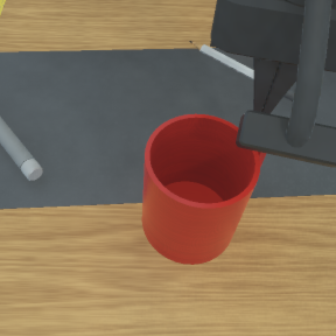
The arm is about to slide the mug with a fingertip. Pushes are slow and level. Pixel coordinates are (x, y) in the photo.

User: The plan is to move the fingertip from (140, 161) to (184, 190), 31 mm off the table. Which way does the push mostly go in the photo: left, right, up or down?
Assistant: right

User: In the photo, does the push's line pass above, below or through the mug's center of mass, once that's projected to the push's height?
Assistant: Through it

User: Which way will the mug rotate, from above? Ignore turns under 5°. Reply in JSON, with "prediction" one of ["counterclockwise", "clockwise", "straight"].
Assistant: {"prediction": "straight"}
